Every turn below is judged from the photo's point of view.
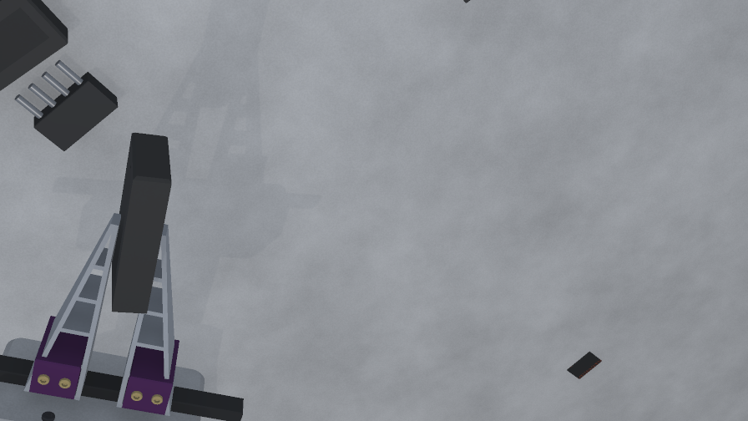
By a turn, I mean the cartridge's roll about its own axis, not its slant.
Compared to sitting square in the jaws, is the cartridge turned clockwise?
No
